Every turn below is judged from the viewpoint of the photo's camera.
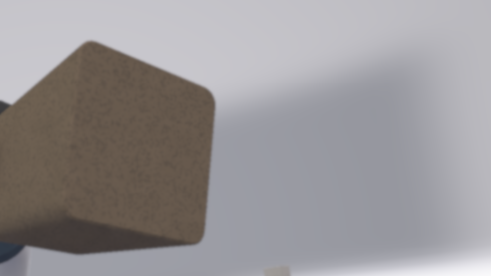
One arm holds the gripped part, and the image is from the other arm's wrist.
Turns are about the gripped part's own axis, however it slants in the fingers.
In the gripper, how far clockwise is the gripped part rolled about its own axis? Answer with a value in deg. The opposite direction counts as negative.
-6
